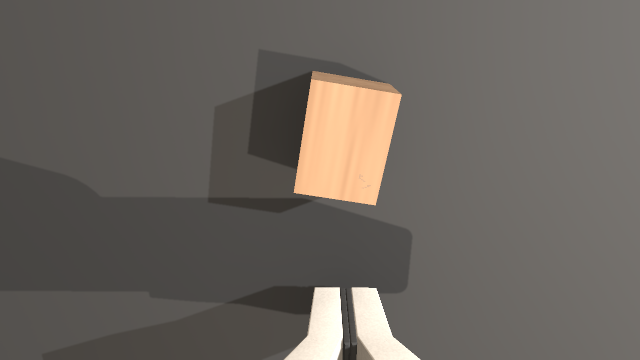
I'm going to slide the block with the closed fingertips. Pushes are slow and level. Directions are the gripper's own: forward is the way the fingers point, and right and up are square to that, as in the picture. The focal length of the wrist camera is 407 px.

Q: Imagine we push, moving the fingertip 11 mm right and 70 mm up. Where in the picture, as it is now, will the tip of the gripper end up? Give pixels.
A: (382, 138)

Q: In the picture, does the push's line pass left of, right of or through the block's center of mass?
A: Right of it

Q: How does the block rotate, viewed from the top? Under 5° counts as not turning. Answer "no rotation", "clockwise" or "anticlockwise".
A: anticlockwise
